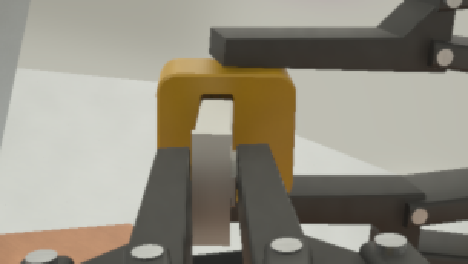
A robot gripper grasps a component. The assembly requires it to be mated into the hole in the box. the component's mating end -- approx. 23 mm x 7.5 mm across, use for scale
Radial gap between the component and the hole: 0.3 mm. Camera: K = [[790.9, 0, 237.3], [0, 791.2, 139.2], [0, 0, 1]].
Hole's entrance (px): (216,139)
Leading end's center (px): (216,146)
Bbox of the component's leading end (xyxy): [201, 99, 233, 190]
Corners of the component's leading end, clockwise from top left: (201,99), (233,100), (231,190), (201,190)
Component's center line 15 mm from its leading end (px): (214,166)
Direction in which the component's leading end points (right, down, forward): [0.01, -0.30, 0.95]
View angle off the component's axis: 18.2 degrees
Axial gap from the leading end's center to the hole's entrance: 4.6 mm
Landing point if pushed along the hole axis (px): (216,140)
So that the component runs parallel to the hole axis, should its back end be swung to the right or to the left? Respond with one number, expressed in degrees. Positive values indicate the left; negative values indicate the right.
-3.3
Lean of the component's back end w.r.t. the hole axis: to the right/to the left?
Left
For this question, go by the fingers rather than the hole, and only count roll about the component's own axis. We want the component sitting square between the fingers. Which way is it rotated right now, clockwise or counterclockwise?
Right now it's rotated clockwise, by 2.7°.
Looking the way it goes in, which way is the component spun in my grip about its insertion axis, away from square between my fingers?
Clockwise
